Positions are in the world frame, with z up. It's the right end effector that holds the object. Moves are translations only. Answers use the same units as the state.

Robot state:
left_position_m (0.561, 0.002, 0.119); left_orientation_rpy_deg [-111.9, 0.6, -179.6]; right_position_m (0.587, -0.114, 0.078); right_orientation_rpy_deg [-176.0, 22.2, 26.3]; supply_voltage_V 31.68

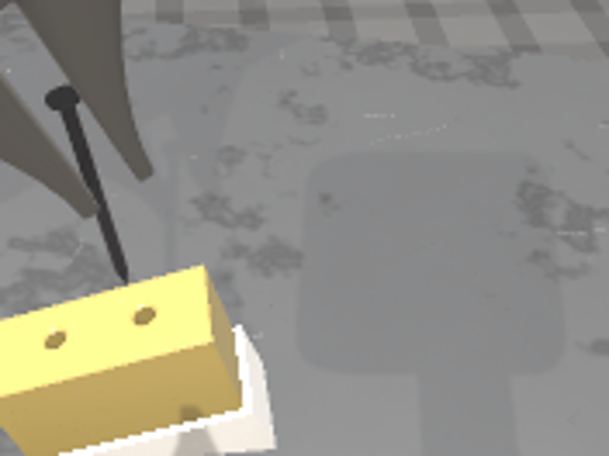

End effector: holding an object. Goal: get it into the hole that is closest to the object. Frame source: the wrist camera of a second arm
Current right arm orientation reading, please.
[-176.0, 22.2, 26.3]
